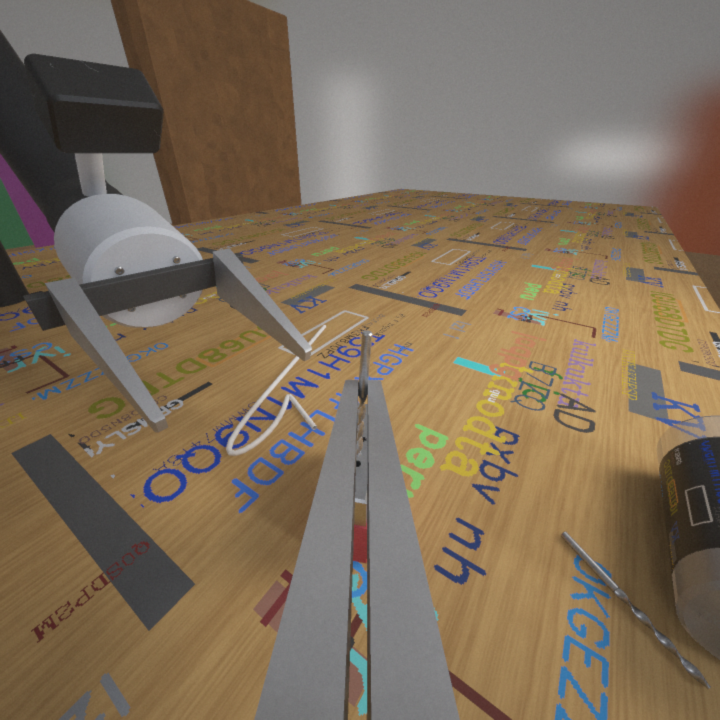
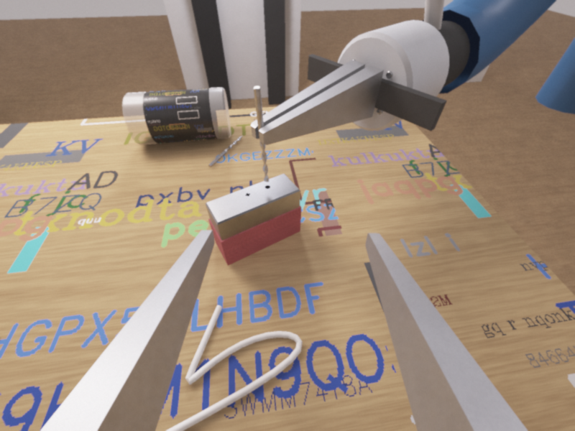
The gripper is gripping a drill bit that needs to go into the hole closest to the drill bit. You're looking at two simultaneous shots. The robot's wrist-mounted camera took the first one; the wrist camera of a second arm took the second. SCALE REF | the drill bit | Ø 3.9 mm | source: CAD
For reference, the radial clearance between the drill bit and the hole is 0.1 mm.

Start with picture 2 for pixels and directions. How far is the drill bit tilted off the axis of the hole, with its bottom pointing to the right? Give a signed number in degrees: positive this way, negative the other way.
+1
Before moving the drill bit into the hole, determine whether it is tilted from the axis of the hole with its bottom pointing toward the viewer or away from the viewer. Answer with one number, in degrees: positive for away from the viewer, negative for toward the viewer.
-2
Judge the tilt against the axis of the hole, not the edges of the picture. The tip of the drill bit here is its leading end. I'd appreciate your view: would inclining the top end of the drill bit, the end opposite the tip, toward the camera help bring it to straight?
Yes
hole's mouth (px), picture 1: [356, 463]
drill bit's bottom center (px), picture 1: [357, 455]
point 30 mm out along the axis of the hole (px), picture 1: [357, 417]
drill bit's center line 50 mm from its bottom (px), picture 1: [364, 368]
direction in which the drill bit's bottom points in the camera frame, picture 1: [-0.06, 0.84, 0.54]
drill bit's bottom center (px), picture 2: [266, 181]
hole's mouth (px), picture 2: [267, 187]
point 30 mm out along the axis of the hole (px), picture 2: [265, 153]
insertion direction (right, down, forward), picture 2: [0.00, 0.68, 0.73]
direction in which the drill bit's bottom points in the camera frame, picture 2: [0.03, 0.71, 0.71]
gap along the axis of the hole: 5.4 mm
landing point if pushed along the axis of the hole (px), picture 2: [266, 186]
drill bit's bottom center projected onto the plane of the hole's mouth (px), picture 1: [357, 463]
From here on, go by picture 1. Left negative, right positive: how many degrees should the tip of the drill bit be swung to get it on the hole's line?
3°
